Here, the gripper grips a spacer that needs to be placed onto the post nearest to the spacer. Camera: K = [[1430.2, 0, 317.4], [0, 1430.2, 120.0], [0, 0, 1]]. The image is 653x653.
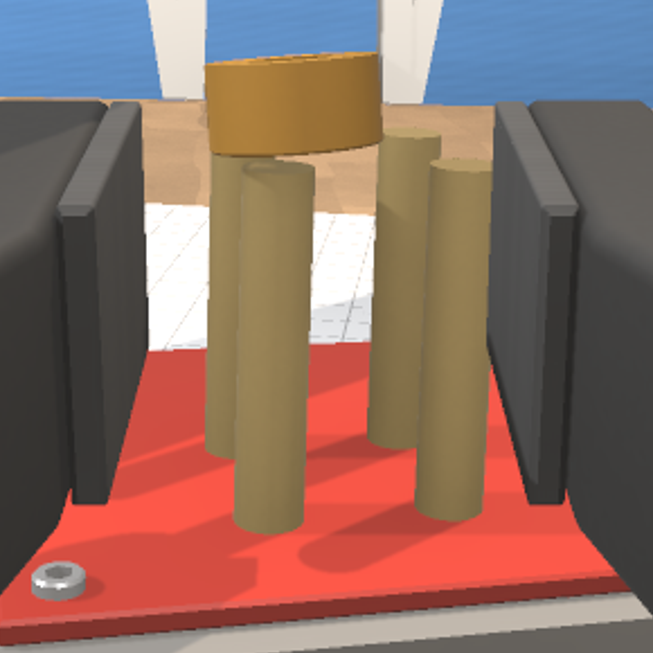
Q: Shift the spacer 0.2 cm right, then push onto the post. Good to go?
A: No. That move goes the wrong way. Tilt the spacer's upper end 6° right and 4° toward the camera, pivoting on its bottom. Move the spacer 0.2 cm left. Then slide it straight on.
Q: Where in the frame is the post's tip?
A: (278, 167)
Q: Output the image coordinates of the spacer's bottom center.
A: (296, 146)
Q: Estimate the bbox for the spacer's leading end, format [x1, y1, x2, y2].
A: [209, 136, 383, 157]
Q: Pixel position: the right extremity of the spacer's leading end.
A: (383, 140)
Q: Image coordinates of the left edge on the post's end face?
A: (242, 166)
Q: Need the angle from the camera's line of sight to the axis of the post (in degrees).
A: 79°
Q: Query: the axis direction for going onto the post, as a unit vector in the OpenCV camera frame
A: [-0.03, 0.99, 0.16]
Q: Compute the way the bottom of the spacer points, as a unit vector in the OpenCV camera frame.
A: [0.07, 0.99, 0.08]
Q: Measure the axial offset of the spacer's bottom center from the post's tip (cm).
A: 0.2 cm
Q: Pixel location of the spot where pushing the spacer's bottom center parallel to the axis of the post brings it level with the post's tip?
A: (296, 167)
